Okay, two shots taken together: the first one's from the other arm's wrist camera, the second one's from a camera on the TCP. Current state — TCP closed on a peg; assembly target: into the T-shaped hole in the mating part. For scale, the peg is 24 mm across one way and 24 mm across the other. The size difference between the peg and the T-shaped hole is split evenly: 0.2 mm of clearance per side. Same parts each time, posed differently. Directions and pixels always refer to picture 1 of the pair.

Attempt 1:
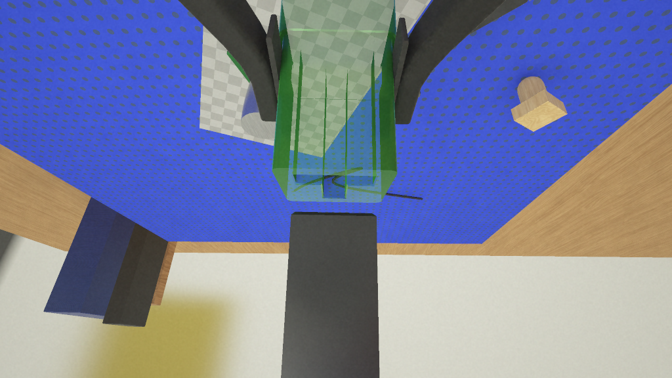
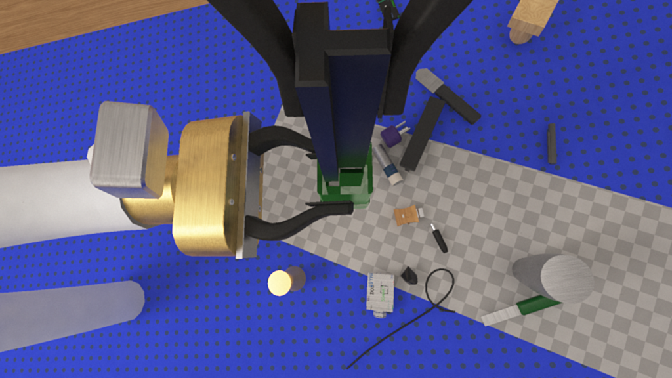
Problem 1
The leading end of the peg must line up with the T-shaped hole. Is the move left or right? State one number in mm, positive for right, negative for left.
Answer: 0.0

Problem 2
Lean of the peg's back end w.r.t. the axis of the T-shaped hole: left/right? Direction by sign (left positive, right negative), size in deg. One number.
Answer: 0

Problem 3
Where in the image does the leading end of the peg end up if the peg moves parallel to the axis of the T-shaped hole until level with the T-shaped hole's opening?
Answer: (334, 188)

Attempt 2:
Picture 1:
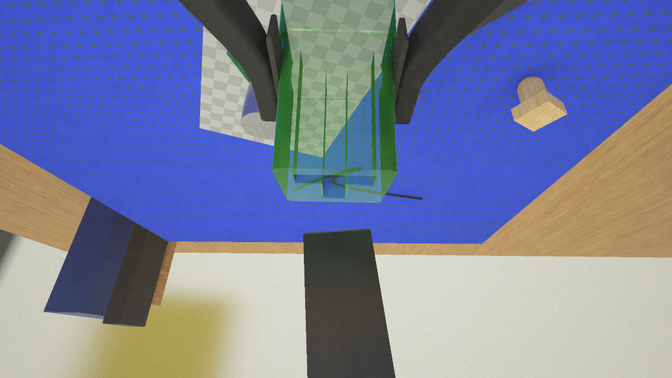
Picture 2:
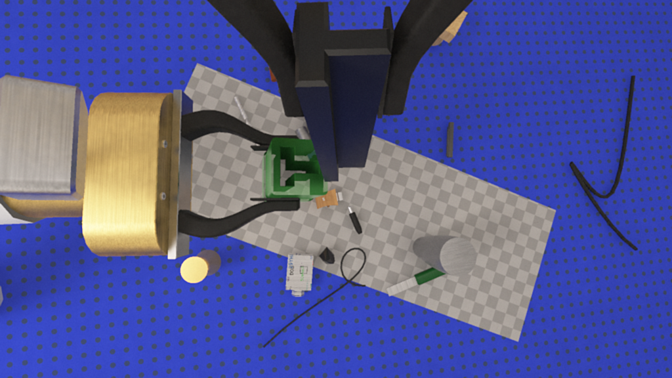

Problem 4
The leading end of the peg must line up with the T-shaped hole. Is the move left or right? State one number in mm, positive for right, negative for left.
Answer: -1.0

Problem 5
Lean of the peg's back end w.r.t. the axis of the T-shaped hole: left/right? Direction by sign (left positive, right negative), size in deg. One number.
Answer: -6

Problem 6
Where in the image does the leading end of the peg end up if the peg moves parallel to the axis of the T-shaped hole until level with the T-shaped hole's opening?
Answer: (336, 206)

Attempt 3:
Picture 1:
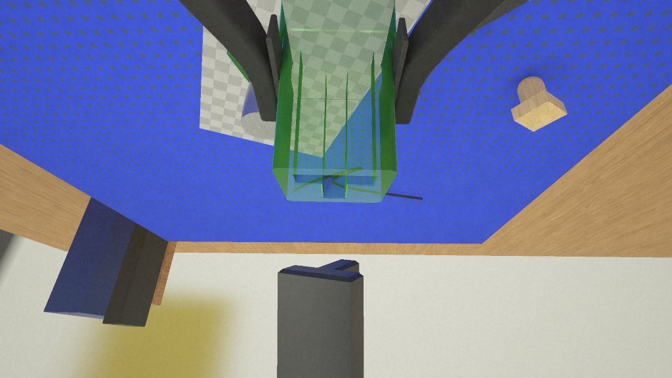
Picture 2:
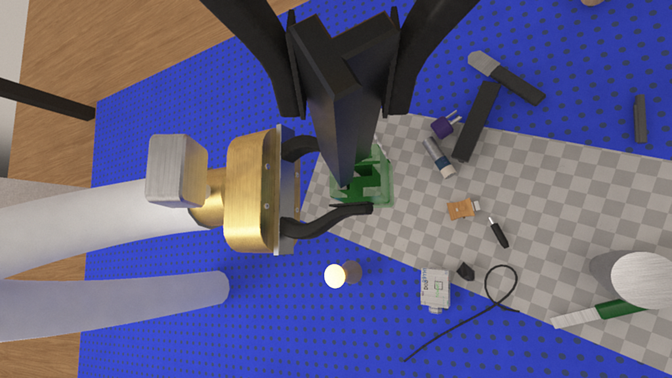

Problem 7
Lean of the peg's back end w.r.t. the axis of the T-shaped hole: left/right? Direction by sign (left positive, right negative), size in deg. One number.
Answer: -1

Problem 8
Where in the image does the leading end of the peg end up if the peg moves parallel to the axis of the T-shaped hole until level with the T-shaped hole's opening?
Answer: (334, 190)

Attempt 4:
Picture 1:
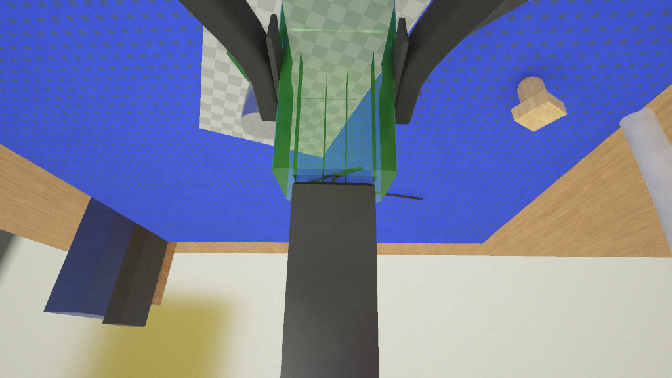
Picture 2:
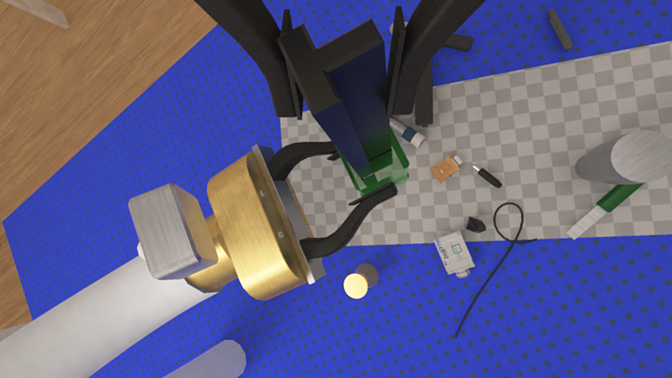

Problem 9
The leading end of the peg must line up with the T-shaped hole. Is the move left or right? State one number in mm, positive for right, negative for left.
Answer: 0.2

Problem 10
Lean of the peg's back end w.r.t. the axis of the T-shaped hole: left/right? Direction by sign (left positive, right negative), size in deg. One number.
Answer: 0

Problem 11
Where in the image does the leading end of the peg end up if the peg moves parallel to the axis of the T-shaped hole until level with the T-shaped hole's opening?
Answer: (333, 188)

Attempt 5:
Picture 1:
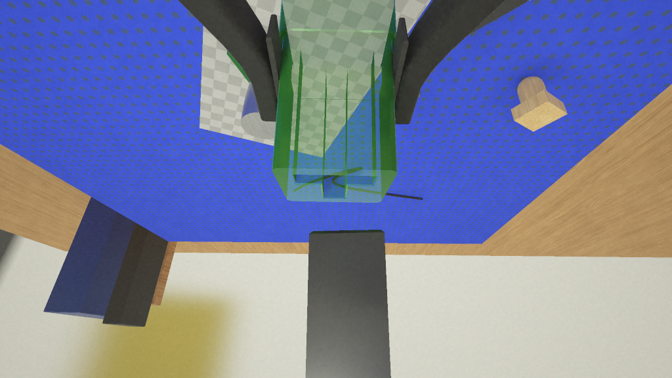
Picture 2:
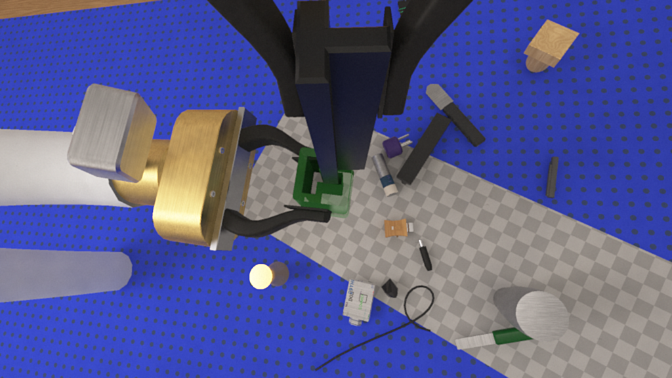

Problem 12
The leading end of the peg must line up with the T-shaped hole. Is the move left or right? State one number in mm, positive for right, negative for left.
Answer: -5.4

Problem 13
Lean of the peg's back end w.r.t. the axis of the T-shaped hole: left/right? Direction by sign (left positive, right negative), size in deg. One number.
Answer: -1

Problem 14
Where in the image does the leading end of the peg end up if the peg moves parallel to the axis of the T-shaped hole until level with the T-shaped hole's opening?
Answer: (349, 198)
